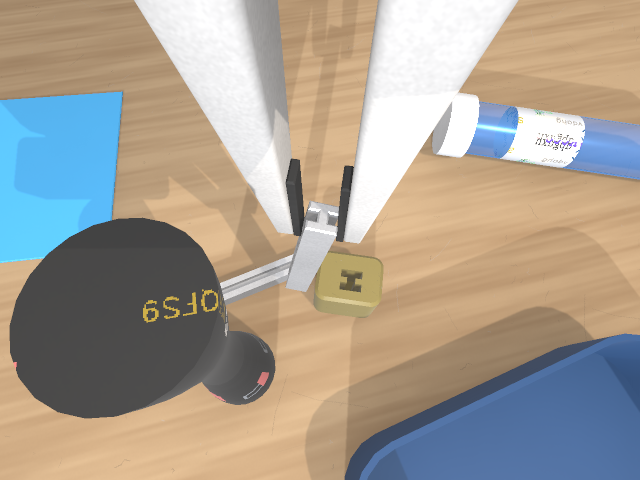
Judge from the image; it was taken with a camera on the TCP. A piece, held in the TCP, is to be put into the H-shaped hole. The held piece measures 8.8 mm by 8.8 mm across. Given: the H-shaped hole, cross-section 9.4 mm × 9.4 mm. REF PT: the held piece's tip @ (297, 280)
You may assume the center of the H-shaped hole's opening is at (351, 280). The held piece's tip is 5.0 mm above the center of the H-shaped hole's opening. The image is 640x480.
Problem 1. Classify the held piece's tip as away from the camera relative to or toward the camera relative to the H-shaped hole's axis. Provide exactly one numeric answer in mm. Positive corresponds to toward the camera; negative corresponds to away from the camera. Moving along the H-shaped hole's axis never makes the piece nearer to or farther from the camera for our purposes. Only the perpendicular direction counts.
5.7
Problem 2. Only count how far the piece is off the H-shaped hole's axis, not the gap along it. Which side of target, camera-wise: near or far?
Near.
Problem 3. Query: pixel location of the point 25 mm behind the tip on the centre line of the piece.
(305, 261)
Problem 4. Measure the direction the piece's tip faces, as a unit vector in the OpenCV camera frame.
[-0.17, 0.37, 0.91]
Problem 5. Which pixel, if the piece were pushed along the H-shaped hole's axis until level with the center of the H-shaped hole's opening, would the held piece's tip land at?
(297, 283)
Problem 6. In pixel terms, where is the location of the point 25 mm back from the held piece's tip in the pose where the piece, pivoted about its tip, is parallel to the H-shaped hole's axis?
(296, 260)
